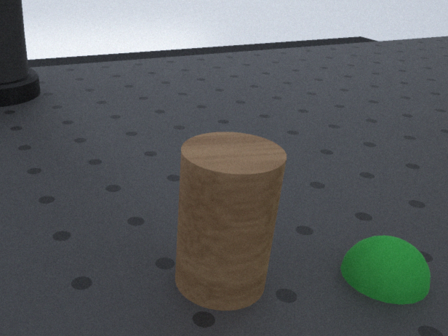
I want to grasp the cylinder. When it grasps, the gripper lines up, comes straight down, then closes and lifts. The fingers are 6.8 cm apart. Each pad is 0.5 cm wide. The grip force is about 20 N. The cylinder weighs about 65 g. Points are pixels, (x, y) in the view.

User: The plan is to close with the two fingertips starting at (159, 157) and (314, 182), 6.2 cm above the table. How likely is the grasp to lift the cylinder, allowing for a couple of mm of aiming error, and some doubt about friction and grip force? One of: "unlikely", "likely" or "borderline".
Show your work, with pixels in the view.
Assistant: Way in: clear.
The fingers overlap it by 0.8 cm from their tips.
Width at the pads: 4.4 cm
Once gripped, the pads press on it head-on.
Weight: about 65 g
Center of mass: (225, 220), 0.1 cm horizontally from the middle of where it's gripped
The pads can hold that.
Answer: likely
